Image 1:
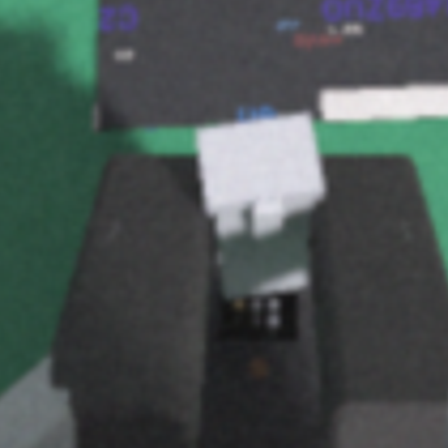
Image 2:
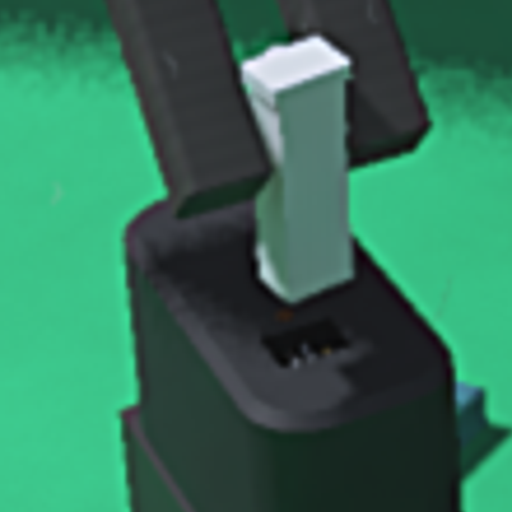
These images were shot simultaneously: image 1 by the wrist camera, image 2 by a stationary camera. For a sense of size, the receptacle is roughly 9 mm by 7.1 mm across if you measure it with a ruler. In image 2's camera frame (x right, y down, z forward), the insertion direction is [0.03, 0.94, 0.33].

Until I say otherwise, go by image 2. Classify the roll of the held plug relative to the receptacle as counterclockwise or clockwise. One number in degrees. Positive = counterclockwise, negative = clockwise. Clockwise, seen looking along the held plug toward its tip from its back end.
9
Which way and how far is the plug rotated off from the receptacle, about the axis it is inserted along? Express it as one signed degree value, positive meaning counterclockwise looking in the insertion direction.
+9°
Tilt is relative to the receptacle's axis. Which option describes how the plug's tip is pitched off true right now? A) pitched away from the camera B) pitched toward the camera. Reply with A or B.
A
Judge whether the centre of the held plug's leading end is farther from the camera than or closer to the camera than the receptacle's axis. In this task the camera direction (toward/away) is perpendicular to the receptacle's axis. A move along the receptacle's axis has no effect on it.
closer
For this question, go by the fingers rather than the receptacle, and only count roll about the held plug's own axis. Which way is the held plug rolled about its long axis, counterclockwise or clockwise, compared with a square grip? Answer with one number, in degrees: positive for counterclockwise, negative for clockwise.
9
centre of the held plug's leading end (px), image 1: (260, 262)
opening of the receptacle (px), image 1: (258, 309)
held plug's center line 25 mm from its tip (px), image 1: (259, 175)
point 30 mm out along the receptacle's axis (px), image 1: (258, 237)
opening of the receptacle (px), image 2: (305, 342)
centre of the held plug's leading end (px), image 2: (306, 278)
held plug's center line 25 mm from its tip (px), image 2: (296, 91)
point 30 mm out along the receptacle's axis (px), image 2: (287, 116)
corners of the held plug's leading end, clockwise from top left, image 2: (260, 278), (323, 252), (352, 278), (289, 305)
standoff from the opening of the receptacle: 10.2 mm
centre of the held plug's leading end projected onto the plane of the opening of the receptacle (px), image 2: (312, 354)
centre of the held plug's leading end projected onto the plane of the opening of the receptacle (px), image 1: (260, 285)
